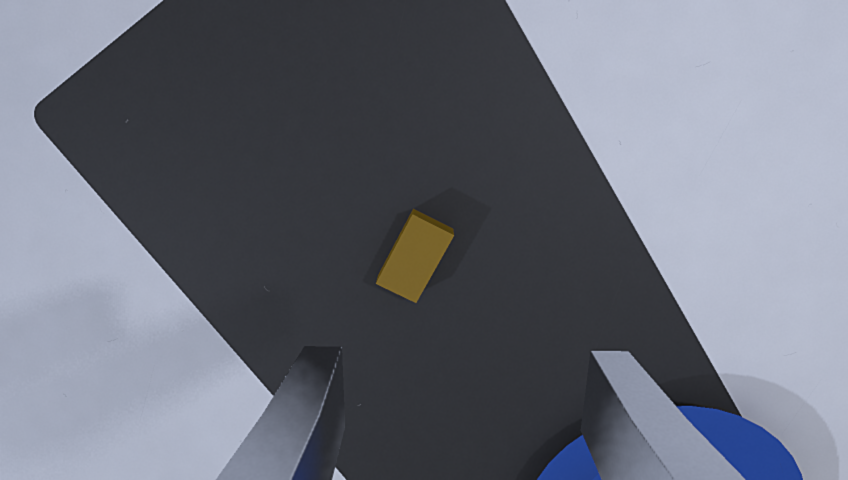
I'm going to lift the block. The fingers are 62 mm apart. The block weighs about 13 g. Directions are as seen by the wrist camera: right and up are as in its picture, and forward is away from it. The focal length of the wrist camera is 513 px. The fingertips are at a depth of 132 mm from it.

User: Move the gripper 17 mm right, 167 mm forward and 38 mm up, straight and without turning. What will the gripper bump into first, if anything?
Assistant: The block

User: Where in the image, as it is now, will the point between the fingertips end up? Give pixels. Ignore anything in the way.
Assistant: (471, 241)

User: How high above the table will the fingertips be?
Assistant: -10 mm

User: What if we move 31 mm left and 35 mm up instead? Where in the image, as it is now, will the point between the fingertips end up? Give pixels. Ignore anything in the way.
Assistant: (344, 253)

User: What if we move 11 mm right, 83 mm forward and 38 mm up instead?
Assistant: (474, 241)

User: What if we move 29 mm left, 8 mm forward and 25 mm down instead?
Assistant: (354, 472)

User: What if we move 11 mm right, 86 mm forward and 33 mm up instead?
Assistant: (475, 252)
